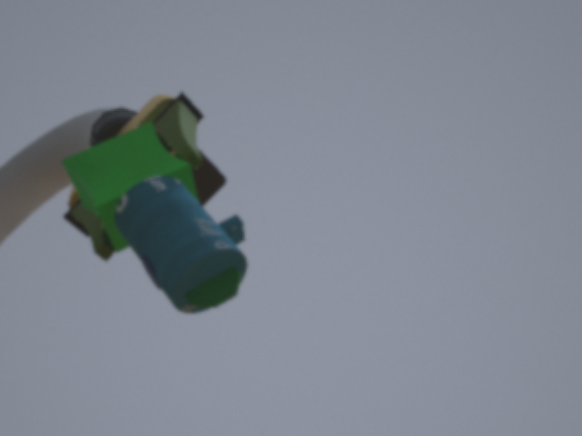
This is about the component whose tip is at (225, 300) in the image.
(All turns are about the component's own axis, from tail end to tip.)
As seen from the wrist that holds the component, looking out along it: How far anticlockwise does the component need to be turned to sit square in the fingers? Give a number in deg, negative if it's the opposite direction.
-26
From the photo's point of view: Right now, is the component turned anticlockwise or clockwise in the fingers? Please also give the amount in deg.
26 deg clockwise
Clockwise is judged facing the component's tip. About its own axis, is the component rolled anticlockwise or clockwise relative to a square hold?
Clockwise
